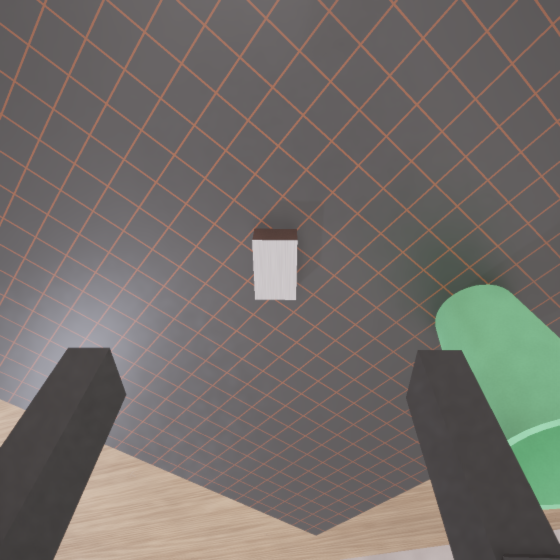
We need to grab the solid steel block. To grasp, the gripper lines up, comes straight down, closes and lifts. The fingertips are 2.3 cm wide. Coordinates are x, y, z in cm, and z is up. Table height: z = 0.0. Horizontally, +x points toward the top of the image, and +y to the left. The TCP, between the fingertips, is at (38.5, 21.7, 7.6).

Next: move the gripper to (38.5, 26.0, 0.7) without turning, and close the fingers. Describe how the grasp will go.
A finger hits the solid steel block on the way in.
